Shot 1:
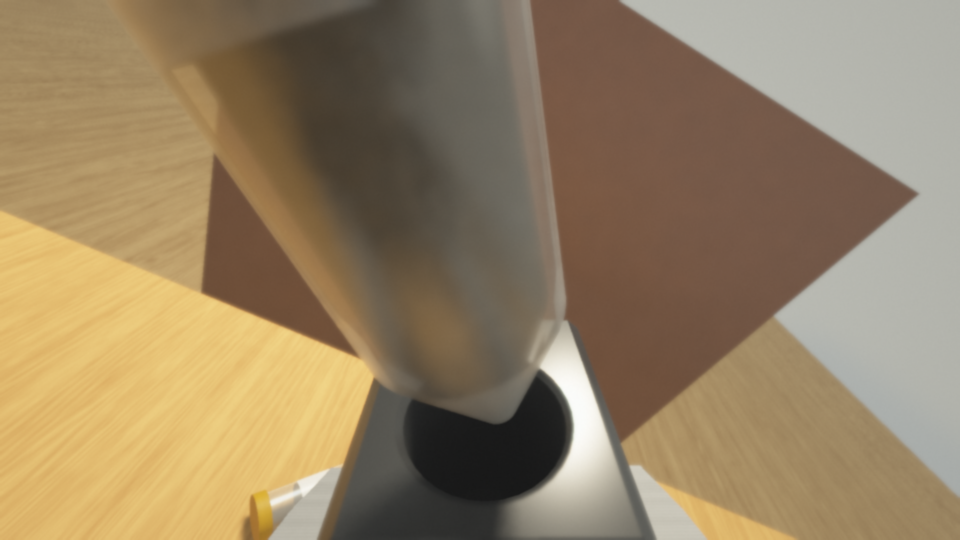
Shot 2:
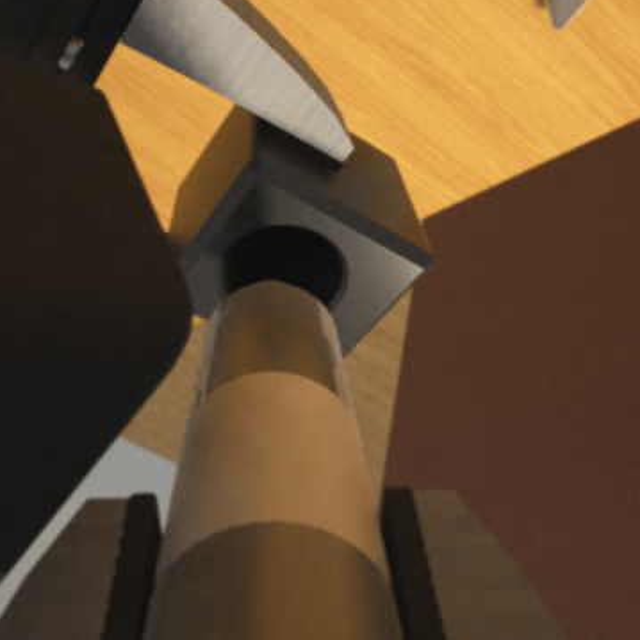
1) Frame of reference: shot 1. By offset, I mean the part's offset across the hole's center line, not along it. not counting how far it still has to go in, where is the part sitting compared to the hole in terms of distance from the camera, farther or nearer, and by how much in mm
nearer, 1.4 mm

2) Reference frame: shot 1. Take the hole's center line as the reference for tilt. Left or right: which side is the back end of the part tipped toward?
Left

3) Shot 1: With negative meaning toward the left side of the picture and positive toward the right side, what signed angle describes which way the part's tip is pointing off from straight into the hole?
+12.4°

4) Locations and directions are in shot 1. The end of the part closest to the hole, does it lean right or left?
It leans right.

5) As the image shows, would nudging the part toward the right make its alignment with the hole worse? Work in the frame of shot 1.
Yes

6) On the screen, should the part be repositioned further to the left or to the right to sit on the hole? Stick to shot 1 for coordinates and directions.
It should be repositioned further to the left.

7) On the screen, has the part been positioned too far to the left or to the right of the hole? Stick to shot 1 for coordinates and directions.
It has been positioned too far to the right.

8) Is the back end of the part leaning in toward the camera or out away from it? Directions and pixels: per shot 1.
toward
